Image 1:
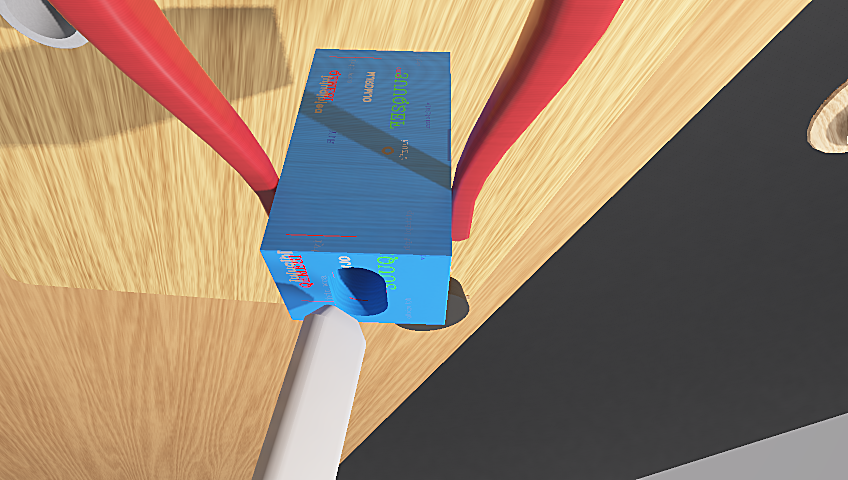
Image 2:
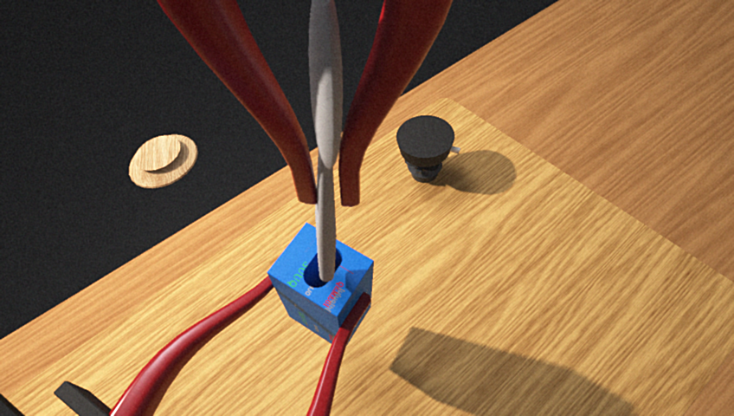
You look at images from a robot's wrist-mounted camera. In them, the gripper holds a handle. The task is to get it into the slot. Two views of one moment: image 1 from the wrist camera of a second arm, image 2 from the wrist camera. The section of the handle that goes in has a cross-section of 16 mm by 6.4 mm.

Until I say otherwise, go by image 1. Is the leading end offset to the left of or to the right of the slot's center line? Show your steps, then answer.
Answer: Leading end at [340, 315], slot at [359, 293]
Gap along the axis ≈ 6.5 mm
Pushed straight in, it lands at [344, 289]
Its miss has a component of 15.2 px to the left
Scale that way ≈ 4.42 px/mm
Offset = 15.2 / 4.42 = 3.4 mm
So: left

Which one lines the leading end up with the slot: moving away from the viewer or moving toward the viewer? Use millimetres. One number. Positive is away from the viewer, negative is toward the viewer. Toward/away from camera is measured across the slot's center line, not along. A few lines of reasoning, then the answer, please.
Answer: Image 1: leading end at [340, 315], slot at [359, 293]
Image 2: leading end at [325, 266], slot at [323, 266]
Let g be the gap along the axis, d the offset away from image 1's camera, and s the offset to the right in image 1
s ≈ -3.4 mm
In image 1 it looks 5.1 mm out along the axis: 0.87 g + 0.48 d + 0.01 s = 5.1
In image 2 it looks 1.1 mm across the axis (right is positive): 0.82 d - 0.57 s = 1.1
Solving: g = 6.5 mm, d = -1.0 mm
So: 1.0

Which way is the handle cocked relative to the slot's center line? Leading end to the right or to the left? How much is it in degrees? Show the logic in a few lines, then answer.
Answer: Leading end at [340, 315]
20 mm back along its center line: [315, 405]
If it were straight, that would be at [327, 407]
The difference has a component of 11.6 px to the left
At about 5.22 px/mm, that's 11.6 / 5.22 = 2.2 mm
Its rear end leans asin(2.2 / 20) = 6° that way, so its leading end points to the right
So: right, 6°

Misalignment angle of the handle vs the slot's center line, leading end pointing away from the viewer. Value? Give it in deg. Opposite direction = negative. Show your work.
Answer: If it were straight, the handle would be seen about 64° from end-on
It's seen about 63° from end-on
Its rear end leans 64 - 63 = 1° toward the viewer, so its leading end points away from the viewer
So: 1

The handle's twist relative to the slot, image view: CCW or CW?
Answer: CCW

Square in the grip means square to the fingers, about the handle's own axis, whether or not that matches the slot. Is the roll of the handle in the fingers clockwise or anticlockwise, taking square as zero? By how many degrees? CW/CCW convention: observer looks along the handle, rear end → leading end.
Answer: anticlockwise, 12°
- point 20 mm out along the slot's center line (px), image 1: [348, 378]
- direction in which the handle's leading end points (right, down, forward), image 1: [0.14, -0.78, 0.61]
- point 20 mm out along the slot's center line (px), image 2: [319, 247]
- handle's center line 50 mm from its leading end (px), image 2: [325, 221]
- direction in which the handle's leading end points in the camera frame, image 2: [-0.09, 0.44, 0.90]
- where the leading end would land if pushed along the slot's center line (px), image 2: [326, 272]
